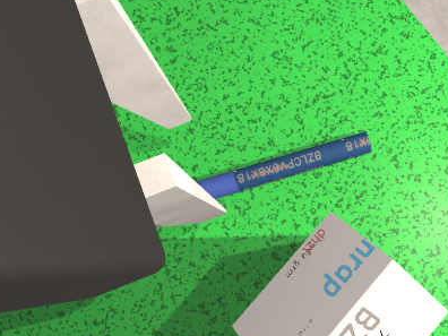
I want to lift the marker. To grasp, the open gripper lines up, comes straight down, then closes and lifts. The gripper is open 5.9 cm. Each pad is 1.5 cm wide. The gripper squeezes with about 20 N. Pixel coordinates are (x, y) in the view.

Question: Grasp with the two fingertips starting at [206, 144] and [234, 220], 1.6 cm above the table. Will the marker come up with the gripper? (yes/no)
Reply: no
